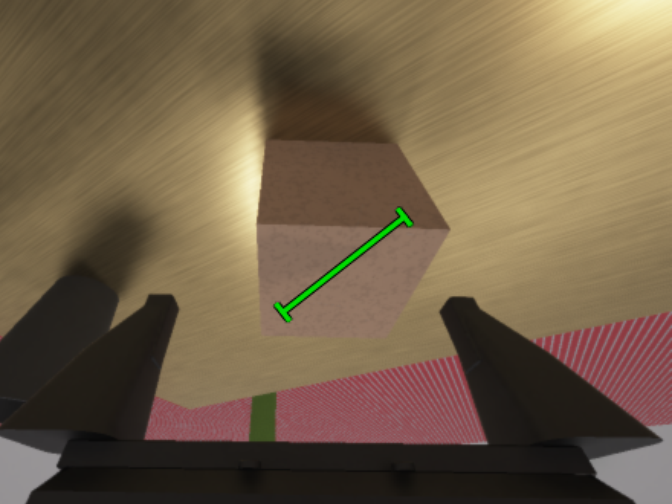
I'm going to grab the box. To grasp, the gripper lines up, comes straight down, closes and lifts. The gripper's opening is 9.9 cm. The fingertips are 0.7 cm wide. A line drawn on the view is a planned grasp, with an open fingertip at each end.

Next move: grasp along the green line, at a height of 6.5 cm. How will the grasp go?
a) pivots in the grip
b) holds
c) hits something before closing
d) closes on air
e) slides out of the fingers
c
